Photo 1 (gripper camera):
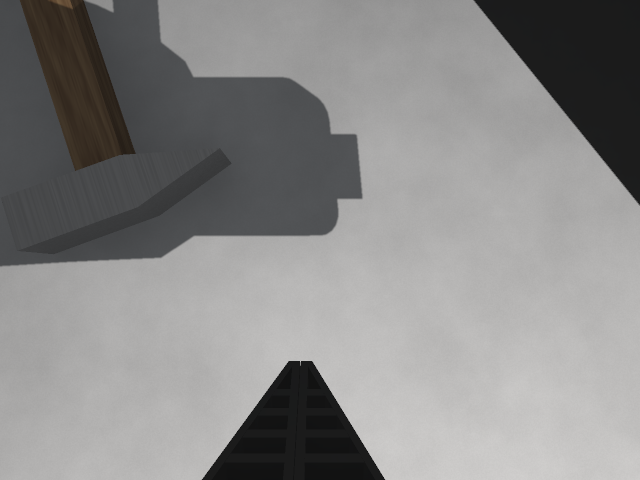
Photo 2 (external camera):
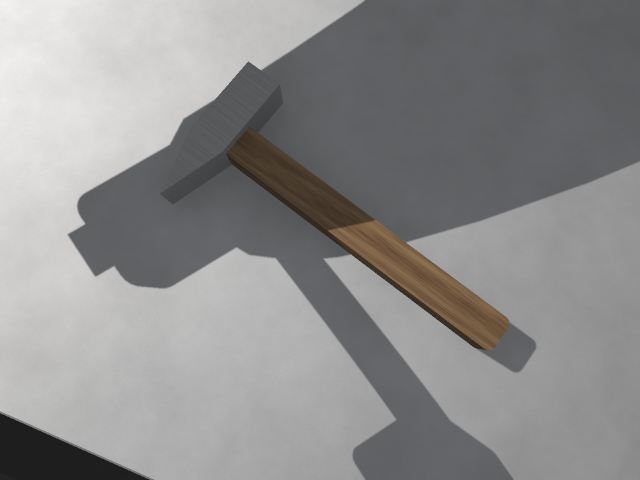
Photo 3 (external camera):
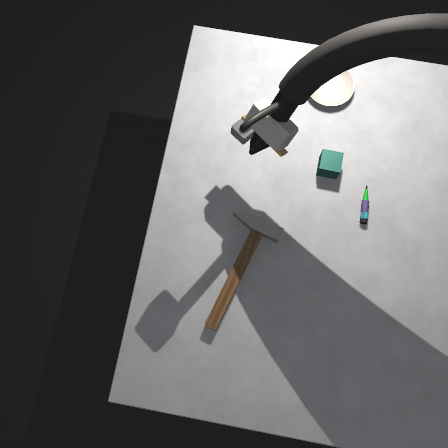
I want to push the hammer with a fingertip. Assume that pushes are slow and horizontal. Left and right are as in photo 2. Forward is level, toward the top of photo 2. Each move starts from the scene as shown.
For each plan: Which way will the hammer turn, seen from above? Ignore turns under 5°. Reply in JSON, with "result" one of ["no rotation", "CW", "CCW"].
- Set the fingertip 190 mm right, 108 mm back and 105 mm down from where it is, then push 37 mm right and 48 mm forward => {"result": "CCW"}
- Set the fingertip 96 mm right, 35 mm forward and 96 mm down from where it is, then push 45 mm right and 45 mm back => {"result": "no rotation"}
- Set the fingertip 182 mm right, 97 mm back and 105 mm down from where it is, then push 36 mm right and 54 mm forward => {"result": "CCW"}
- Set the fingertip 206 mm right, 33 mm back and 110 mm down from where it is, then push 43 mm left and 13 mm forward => {"result": "CW"}
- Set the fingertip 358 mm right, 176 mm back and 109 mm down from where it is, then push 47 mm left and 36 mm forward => {"result": "no rotation"}
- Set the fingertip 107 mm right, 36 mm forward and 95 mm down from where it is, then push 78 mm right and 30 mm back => {"result": "CW"}
